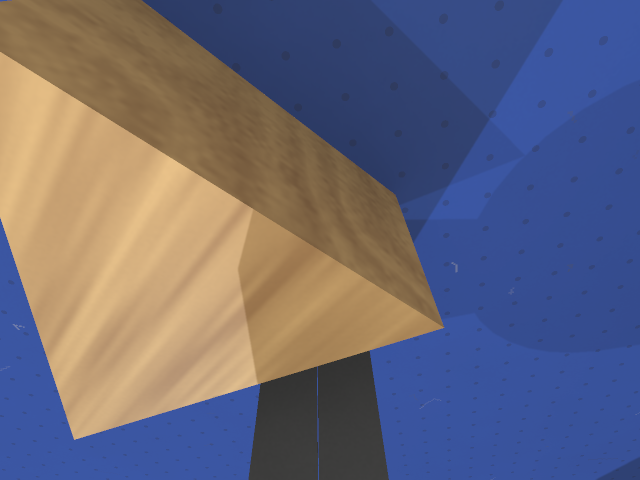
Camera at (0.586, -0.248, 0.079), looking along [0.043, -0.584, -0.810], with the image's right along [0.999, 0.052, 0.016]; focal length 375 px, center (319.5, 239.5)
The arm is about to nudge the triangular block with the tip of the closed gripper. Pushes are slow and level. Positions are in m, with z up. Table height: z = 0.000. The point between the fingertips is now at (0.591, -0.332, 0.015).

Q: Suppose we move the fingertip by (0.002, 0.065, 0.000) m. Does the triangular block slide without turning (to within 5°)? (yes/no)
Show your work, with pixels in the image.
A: The push goes from (317, 352) to (347, 115).
In the image, it goes mostly up.
The center of mass is at (207, 234). Projected to the push's height, it's at (214, 217).
The push's line passes right of the center of mass.
Pushing up, right of the center of mass, turns it counterclockwise.
Answer: no
